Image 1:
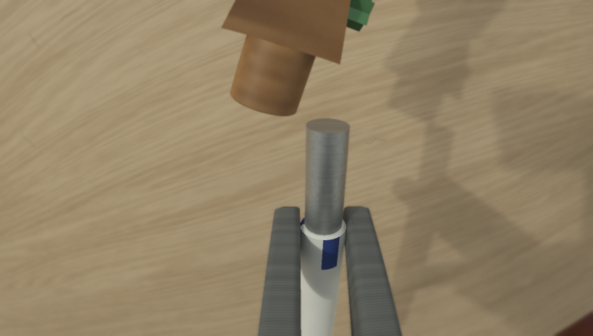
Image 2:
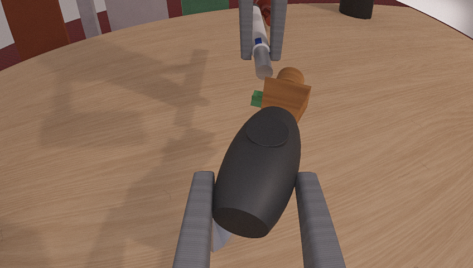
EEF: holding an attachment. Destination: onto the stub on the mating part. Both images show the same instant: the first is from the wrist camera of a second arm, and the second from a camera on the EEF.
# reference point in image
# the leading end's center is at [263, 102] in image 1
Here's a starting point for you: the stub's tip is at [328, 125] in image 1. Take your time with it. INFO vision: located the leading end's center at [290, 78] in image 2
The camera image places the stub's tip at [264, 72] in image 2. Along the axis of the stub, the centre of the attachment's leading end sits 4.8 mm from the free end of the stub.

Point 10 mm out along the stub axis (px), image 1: [329, 77]
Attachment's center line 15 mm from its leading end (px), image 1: [285, 31]
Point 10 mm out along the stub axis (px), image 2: [266, 82]
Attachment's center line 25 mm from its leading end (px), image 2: [281, 106]
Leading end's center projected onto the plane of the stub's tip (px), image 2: [289, 74]
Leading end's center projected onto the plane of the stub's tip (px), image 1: [263, 124]
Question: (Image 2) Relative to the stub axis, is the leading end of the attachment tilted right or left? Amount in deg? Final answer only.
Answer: 18° right
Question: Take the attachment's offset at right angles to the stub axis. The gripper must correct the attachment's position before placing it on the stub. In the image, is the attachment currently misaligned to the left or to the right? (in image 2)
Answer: To the right
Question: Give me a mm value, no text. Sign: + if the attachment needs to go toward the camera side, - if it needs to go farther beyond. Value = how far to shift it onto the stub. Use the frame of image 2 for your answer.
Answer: 4.2
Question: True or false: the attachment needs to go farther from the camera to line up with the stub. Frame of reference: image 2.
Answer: False
